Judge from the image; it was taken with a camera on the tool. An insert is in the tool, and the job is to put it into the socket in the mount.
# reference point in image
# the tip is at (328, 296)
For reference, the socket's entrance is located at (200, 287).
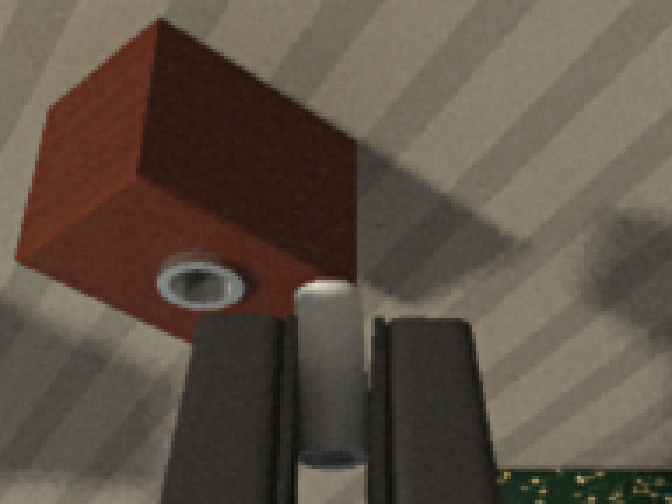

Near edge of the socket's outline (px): (200, 270)
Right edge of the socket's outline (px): (230, 288)
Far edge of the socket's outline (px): (200, 303)
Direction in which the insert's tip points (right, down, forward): [-0.03, -0.80, 0.60]
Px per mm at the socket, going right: 8.1
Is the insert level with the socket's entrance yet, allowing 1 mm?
No
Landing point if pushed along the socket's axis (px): (329, 204)
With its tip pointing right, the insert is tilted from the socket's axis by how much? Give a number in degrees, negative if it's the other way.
-3.1
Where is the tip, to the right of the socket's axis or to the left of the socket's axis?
Right
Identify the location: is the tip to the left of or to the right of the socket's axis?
Right
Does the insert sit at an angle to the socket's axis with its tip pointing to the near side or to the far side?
Near side
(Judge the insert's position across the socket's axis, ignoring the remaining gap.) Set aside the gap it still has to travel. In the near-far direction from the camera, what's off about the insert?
It's too near the camera.
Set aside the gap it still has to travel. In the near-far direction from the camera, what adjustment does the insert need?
Move it farther from the camera.
